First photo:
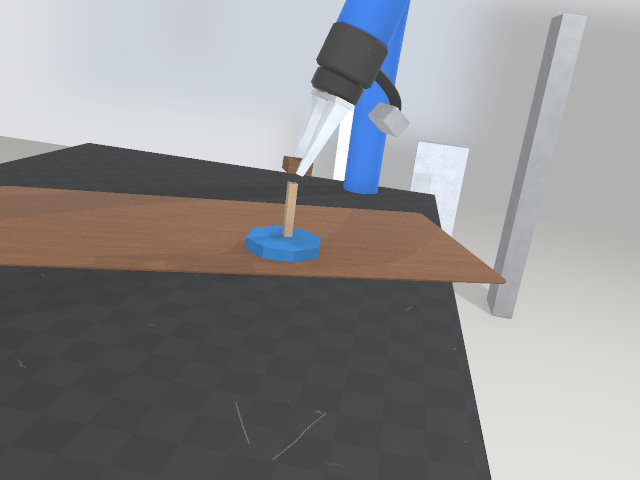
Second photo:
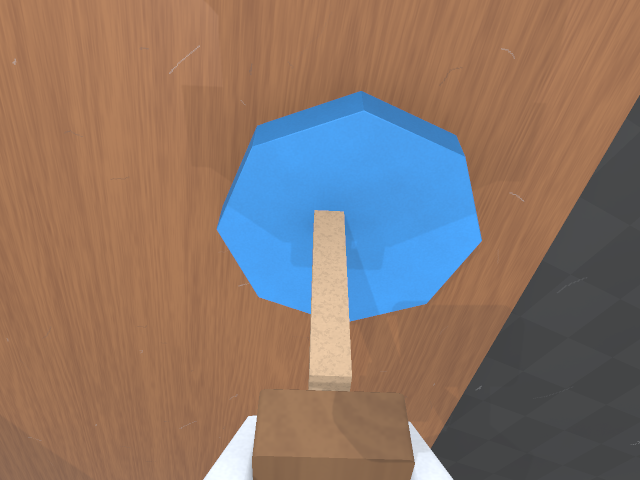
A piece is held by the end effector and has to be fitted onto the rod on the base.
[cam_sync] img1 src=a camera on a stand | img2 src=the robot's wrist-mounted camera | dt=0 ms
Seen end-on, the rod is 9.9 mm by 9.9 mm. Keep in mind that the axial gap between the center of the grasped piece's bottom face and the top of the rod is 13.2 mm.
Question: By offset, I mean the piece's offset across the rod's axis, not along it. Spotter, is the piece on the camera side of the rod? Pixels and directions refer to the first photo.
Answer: No
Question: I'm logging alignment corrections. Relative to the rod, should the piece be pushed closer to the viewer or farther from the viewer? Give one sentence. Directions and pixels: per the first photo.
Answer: It should be pushed closer to the viewer.
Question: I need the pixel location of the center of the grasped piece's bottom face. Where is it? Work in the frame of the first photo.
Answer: [296, 171]
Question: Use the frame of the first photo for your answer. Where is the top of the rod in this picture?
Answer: [292, 182]
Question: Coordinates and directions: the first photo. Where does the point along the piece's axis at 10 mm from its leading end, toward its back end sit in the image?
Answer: [297, 163]
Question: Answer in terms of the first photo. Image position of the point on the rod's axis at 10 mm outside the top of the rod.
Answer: [293, 174]
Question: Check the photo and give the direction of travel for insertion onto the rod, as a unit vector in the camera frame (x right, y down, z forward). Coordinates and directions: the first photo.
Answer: [-0.12, 0.94, 0.31]
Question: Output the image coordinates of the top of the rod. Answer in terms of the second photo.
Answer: [329, 388]
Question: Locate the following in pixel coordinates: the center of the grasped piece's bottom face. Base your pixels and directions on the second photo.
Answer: [328, 432]
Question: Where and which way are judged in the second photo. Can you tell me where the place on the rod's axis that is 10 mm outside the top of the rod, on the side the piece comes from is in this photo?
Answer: [329, 426]
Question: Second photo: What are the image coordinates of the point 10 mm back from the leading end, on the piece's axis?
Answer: [329, 477]
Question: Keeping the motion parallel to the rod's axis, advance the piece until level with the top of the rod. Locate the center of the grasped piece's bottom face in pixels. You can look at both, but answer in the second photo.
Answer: [328, 380]
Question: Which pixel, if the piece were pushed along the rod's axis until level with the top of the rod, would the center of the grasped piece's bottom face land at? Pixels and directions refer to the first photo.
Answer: [295, 182]
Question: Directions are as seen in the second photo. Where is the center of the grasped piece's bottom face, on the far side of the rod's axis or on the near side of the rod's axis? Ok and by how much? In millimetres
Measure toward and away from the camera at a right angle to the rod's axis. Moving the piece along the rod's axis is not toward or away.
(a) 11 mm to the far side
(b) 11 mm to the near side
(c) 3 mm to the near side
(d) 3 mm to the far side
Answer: c
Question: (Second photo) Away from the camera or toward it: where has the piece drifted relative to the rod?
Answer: Toward it
